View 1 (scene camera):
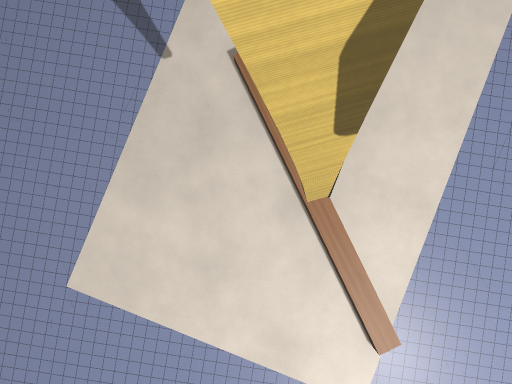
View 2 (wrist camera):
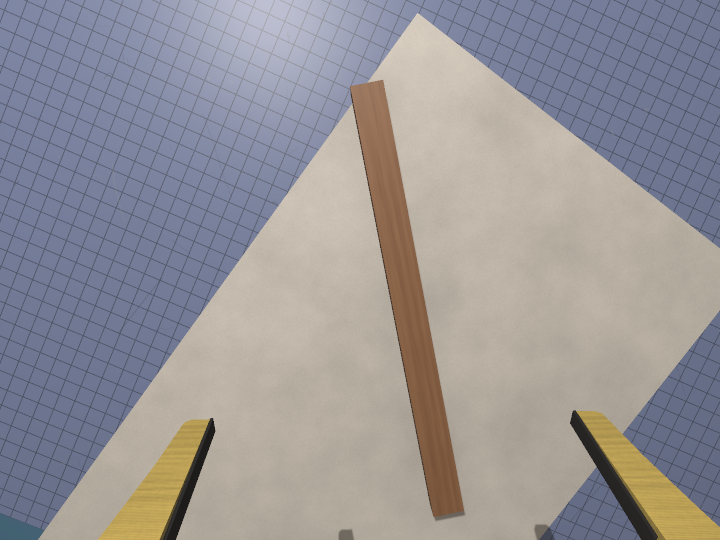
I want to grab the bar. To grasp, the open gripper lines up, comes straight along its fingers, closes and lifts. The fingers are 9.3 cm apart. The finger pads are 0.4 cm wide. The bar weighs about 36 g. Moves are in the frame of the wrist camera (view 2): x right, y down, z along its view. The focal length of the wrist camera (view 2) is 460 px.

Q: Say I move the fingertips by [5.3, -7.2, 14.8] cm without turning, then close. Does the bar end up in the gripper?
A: No.
